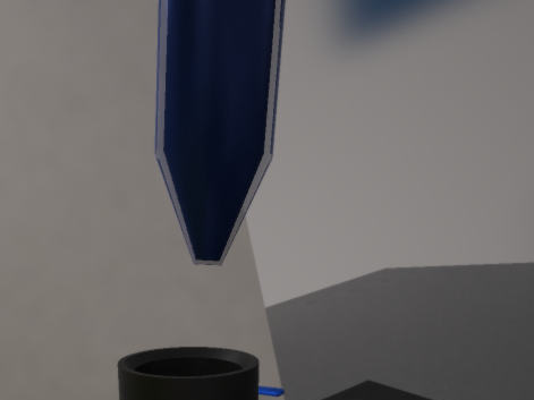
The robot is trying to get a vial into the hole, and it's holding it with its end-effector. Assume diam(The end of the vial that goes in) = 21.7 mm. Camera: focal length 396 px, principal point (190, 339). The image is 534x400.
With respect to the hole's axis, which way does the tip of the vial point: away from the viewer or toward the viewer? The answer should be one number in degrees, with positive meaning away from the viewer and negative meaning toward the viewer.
2
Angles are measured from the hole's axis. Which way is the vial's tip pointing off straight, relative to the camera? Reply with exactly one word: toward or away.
away
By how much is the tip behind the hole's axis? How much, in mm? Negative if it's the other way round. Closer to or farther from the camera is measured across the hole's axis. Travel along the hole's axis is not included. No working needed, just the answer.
-3.1
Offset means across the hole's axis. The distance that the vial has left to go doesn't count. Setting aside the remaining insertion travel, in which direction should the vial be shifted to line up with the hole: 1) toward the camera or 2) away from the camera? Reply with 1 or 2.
2
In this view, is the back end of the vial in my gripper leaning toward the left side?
No
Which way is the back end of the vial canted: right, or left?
It's canted right.
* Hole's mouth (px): (188, 359)
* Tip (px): (207, 264)
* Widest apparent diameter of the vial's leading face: 28 px
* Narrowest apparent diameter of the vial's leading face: 0 px
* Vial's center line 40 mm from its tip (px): (219, 32)
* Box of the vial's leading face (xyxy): [193, 264, 221, 265]
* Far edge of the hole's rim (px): (189, 349)
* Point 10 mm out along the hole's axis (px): (187, 312)
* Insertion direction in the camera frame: [0.02, 0.99, 0.17]
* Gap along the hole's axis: 19.6 mm
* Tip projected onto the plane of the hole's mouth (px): (208, 362)
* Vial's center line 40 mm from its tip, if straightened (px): (205, 36)
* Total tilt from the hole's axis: 4°
